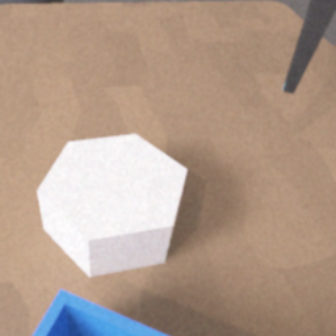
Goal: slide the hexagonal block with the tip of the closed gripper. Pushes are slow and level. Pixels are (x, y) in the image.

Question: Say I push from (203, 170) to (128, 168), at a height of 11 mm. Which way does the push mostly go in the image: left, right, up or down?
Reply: left

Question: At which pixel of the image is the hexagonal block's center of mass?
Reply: (114, 199)

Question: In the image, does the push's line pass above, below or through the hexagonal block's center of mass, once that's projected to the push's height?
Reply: Above it

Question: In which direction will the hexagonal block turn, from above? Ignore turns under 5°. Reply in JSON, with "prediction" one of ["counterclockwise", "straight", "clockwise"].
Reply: {"prediction": "counterclockwise"}
